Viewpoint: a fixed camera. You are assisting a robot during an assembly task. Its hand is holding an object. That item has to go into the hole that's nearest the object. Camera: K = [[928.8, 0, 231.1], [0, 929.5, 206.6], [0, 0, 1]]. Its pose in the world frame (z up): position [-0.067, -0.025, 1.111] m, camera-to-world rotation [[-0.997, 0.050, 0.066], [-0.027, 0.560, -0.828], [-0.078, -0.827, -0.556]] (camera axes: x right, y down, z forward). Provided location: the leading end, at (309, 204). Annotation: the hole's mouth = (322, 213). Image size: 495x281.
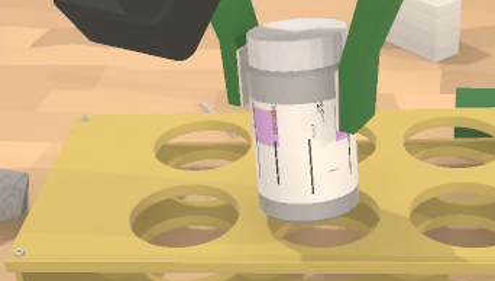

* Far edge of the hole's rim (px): (321, 183)
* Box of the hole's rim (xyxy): [266, 183, 379, 247]
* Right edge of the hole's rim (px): (380, 212)
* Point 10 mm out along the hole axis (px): (322, 195)
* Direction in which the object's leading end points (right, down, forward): [0.10, 0.92, 0.39]
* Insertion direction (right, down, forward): [0.08, 0.83, 0.56]
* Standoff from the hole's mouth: 6.5 mm
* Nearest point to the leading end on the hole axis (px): (322, 201)
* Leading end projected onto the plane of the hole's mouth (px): (309, 217)
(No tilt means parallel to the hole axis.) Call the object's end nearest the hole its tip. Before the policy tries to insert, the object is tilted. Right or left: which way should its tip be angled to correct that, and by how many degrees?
Left, 2 degrees
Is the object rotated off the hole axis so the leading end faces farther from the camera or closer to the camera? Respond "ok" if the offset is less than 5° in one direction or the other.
Closer
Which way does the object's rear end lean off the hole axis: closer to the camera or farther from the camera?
Farther
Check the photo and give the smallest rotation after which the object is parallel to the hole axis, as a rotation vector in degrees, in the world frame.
[-11, -2, 0]
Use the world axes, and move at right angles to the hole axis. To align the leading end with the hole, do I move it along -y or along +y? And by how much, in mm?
1.9 mm -y
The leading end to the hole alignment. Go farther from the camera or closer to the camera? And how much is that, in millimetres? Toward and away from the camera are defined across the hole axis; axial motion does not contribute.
2.1 mm farther
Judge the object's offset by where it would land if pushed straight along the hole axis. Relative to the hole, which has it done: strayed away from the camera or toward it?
toward
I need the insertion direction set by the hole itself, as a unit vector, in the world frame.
[0.00, 0.00, -1.00]
